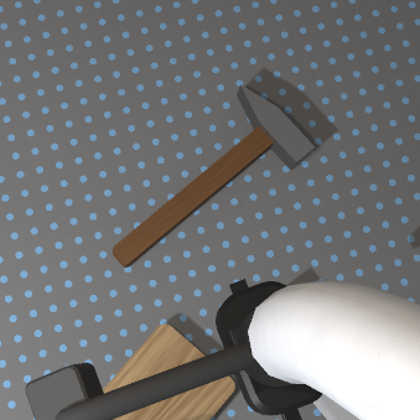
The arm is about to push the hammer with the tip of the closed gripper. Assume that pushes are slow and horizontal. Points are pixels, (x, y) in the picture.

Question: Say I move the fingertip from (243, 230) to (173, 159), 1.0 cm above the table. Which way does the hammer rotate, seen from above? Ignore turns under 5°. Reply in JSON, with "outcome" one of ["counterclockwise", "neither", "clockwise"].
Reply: {"outcome": "clockwise"}
